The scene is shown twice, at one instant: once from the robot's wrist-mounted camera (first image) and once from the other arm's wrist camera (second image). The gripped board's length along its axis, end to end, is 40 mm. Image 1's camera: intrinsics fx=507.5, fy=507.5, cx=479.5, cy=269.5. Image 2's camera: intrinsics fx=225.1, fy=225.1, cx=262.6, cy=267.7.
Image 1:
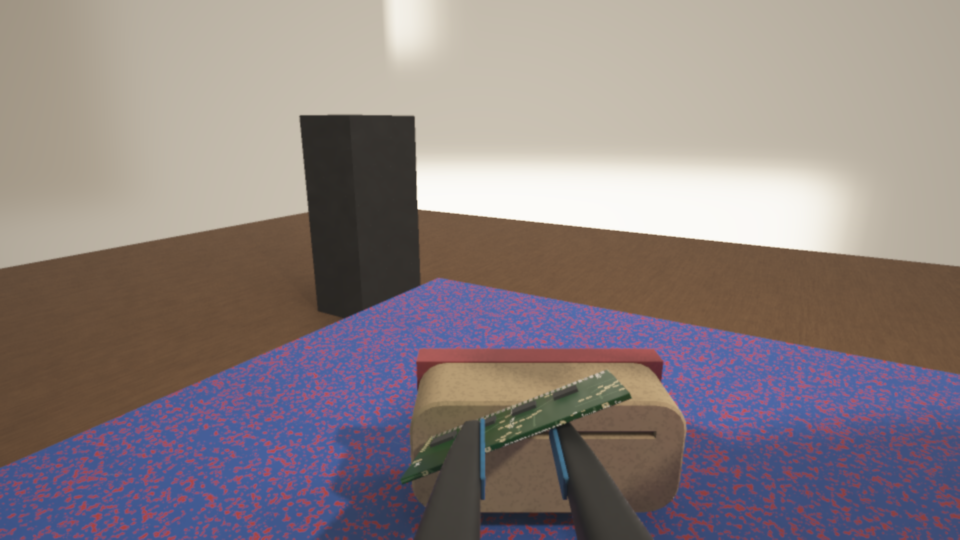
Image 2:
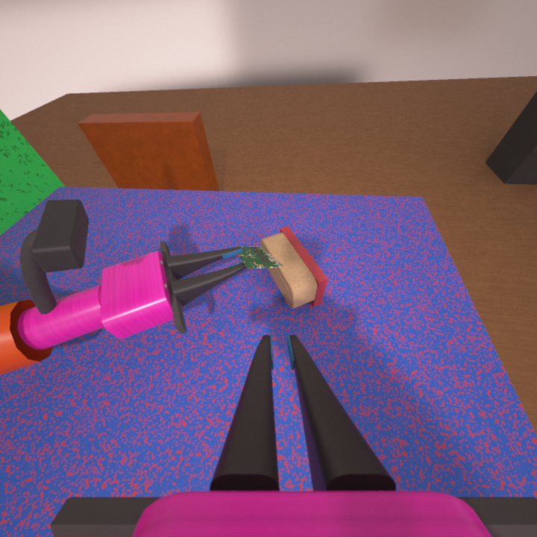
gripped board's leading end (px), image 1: (518, 405)
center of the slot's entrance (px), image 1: (560, 434)
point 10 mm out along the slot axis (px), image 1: (565, 452)
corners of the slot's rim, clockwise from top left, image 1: (469, 432), (652, 432), (651, 437), (469, 437)
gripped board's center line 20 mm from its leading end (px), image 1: (516, 420)
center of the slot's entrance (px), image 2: (276, 270)
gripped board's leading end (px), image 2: (270, 255)
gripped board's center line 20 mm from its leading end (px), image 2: (255, 256)
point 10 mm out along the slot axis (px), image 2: (269, 272)
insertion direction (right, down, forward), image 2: [0.92, -0.34, 0.19]
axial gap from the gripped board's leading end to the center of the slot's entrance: 1 mm
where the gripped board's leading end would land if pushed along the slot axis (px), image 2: (271, 255)
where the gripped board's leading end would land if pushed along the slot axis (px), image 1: (518, 403)

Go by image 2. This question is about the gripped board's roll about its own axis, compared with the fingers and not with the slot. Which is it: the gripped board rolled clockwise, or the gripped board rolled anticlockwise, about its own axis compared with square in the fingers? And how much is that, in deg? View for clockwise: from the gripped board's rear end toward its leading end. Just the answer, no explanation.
anticlockwise, 21.9°

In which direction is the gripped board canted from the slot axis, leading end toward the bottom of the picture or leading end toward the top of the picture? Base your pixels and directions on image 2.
down

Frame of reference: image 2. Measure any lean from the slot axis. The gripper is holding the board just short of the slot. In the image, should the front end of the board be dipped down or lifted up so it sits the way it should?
up

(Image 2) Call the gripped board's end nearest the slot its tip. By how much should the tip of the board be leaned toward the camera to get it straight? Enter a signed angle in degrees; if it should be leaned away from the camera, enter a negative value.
11.4°

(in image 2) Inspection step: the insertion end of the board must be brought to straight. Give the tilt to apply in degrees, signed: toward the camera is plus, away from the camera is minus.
11.4°

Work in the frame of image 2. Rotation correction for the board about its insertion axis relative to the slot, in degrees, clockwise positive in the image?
+22.8

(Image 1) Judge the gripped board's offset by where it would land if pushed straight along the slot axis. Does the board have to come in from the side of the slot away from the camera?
No
